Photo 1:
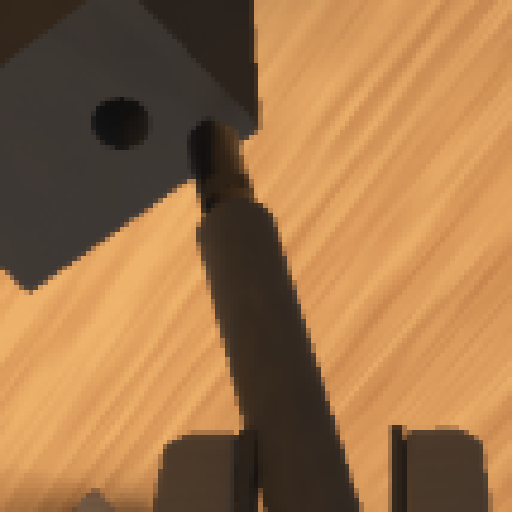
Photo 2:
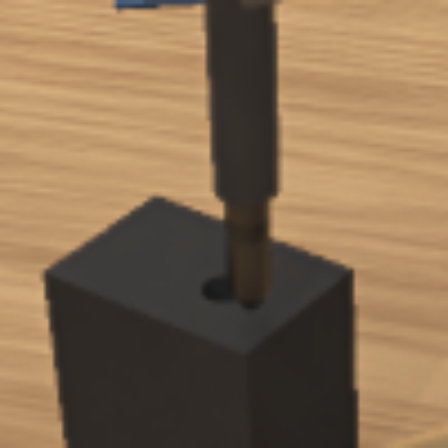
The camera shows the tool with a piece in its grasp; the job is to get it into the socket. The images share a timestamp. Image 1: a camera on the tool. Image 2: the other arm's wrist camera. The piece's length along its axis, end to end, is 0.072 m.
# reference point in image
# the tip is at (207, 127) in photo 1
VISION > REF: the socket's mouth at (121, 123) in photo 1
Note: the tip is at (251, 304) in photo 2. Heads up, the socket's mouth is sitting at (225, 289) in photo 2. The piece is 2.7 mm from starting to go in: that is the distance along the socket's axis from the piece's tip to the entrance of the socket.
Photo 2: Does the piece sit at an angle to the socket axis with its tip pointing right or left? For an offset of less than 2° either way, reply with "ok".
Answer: ok
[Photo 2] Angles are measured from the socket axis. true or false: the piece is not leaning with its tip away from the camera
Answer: false
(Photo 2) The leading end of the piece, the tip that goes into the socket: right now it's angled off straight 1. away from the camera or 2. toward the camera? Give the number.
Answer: 1
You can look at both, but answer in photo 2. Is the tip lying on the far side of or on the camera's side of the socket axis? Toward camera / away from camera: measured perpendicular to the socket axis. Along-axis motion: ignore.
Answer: Camera's side
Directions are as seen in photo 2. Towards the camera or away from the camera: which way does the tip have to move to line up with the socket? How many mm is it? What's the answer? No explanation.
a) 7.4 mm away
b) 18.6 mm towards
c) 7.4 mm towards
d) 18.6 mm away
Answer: a
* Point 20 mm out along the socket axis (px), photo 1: (118, 254)
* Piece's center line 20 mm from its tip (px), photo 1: (244, 261)
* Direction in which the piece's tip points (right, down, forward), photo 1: [-0.20, -0.66, 0.73]
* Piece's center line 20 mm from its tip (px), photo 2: (245, 154)
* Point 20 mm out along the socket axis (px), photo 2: (214, 129)
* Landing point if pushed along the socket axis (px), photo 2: (252, 325)
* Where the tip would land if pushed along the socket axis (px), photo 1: (206, 111)
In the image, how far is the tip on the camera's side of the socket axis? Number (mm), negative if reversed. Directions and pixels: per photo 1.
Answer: +1.4
